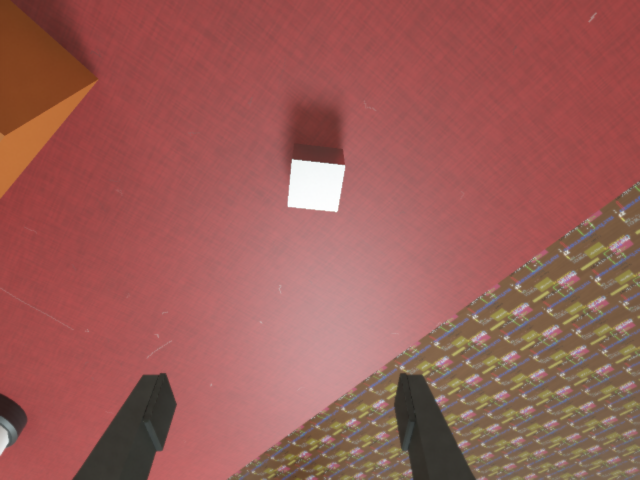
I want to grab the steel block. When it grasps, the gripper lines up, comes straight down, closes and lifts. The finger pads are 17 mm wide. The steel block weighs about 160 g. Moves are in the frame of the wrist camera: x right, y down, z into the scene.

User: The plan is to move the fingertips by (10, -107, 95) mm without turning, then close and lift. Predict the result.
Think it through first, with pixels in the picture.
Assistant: Open fingertips: (253, 130) and (382, 131)
Their height above the table: 13 mm
Way in: clear.
Between the pads: nothing. They close 4 mm to the side of it.
Answer: The fingers miss it, and close on air.
